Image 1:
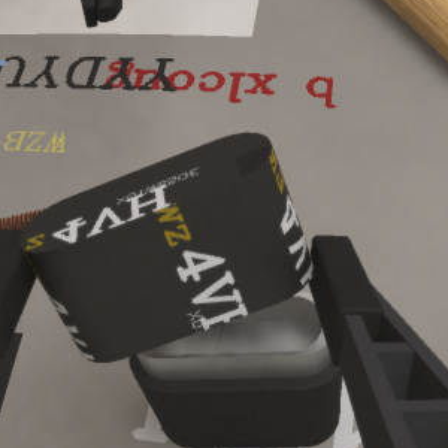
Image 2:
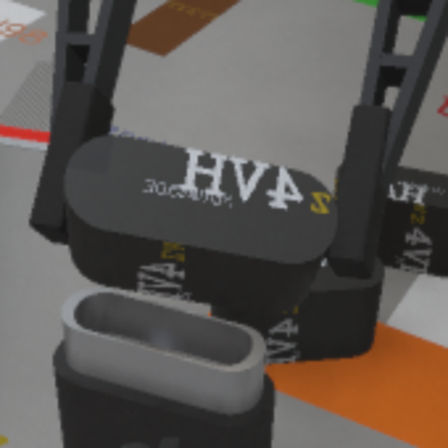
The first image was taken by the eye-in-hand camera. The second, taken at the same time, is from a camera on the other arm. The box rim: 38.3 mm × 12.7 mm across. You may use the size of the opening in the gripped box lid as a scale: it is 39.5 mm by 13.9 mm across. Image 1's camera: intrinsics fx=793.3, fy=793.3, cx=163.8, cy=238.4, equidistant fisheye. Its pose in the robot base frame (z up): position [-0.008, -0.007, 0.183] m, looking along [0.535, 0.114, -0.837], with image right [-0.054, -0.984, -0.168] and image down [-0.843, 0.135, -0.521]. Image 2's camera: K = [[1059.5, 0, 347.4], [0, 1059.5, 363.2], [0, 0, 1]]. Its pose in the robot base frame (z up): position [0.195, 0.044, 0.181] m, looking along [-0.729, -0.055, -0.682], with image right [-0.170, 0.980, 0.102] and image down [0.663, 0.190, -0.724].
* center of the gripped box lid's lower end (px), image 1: (194, 304)
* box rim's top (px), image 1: (230, 325)
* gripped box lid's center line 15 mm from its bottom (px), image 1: (161, 232)
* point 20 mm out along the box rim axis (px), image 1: (218, 272)
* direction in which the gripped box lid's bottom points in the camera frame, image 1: [0.37, 0.80, 0.47]
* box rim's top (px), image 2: (163, 328)
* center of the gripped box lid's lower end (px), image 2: (193, 258)
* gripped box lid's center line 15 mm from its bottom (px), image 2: (200, 221)
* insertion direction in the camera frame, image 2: [-0.10, 0.72, 0.68]
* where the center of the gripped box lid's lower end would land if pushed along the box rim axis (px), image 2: (192, 323)
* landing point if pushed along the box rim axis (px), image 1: (205, 341)

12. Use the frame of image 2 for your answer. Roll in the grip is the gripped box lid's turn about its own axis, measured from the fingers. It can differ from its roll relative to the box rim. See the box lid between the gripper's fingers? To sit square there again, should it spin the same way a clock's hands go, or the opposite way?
It should spin the same way as a clock's hands, by 6°.

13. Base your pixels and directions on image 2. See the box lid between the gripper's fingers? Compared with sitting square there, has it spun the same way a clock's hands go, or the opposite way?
It has spun the opposite way to a clock's hands, by 6°.

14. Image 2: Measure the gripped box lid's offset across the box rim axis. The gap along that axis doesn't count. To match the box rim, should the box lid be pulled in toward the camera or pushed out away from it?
Pulled in

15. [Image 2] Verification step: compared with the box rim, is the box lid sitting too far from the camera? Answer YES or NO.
YES

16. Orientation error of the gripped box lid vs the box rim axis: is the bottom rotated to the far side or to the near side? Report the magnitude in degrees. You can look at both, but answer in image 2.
29 degrees to the far side

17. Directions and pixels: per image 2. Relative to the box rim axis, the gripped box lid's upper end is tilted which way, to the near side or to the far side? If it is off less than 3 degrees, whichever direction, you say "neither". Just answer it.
near side

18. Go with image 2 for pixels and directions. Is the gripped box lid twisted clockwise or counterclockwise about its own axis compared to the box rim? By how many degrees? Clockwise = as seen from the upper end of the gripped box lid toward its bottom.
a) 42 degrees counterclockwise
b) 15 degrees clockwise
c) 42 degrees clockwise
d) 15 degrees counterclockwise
d

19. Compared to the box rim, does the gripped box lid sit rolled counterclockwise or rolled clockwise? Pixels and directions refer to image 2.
counterclockwise

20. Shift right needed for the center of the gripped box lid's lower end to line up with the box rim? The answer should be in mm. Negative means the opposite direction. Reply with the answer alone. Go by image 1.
5.1

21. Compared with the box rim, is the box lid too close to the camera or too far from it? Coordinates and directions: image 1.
Too close

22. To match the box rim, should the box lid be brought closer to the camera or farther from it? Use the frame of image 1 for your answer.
Farther
